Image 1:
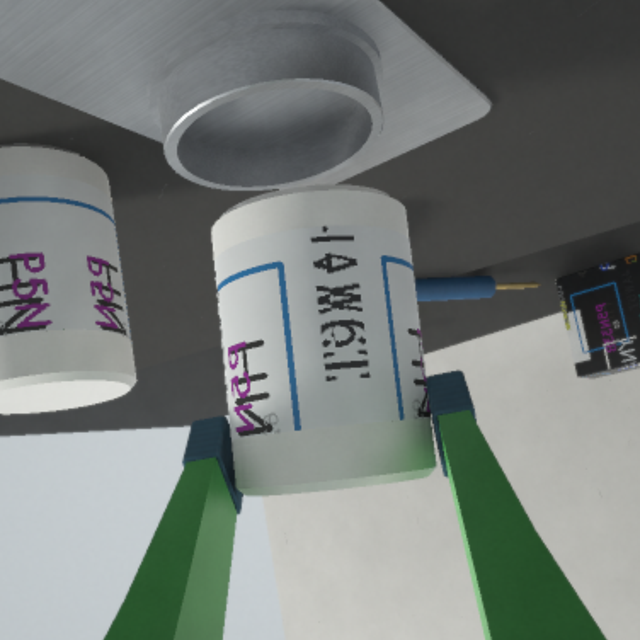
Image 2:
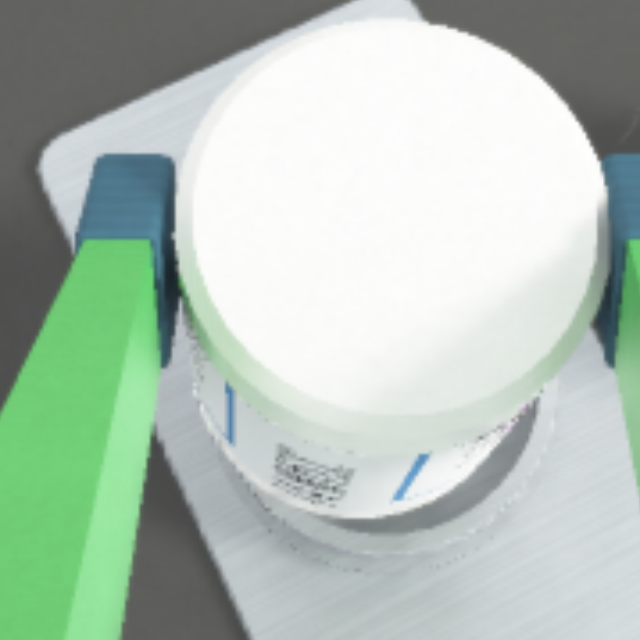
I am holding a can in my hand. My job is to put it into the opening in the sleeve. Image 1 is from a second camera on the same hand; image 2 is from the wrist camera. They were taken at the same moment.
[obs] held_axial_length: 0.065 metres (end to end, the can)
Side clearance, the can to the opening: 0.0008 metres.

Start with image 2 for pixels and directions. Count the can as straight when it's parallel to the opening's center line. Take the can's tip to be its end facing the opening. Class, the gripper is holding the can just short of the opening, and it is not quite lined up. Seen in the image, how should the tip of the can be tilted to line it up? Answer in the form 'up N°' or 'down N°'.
up 3°
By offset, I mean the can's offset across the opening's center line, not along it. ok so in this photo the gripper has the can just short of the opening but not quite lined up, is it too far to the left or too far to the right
too far to the left
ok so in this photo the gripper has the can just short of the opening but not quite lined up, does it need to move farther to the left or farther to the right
farther to the right
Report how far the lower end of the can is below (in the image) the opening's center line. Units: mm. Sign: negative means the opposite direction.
0.5
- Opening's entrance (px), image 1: (275, 143)
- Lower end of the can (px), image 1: (308, 217)
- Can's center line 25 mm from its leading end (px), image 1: (319, 319)
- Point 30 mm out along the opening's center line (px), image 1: (295, 258)
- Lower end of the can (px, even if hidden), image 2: (354, 354)
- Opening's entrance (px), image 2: (385, 375)
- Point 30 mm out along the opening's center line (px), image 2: (388, 338)
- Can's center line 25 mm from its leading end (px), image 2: (368, 309)
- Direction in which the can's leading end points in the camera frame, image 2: [-0.07, 0.35, 0.93]
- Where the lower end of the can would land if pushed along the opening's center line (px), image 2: (355, 378)
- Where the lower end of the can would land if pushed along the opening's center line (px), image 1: (293, 138)
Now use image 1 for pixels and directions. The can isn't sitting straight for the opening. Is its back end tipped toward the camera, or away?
Away
